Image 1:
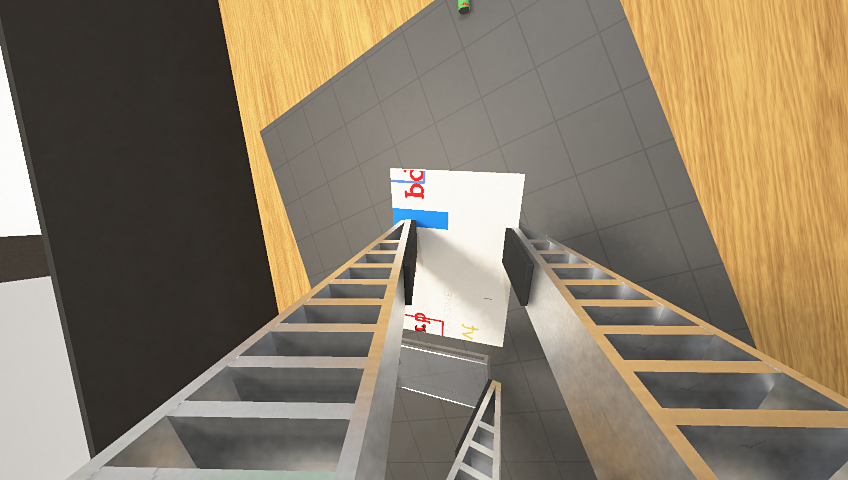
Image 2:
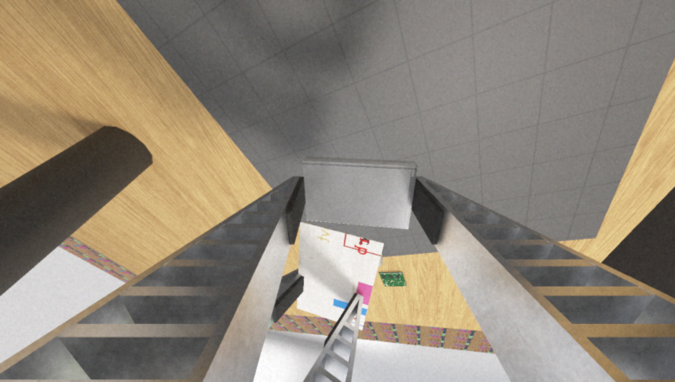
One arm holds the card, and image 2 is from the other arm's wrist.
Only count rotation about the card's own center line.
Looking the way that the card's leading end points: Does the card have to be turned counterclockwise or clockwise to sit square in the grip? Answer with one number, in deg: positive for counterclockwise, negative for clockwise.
14

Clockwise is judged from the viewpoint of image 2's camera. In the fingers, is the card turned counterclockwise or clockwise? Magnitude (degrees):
14 degrees counterclockwise
